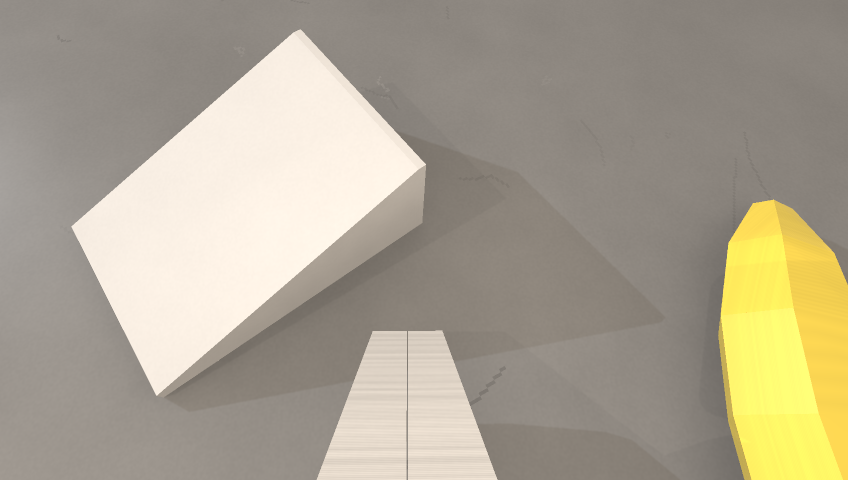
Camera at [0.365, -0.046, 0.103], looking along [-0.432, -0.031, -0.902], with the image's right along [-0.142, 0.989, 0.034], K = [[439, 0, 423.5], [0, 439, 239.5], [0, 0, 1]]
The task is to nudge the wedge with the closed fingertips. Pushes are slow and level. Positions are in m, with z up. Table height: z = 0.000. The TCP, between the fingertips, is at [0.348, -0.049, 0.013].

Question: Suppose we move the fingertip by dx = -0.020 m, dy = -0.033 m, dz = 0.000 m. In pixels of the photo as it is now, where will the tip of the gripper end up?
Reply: [275, 244]

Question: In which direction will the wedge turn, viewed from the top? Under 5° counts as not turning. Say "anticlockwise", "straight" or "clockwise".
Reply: clockwise
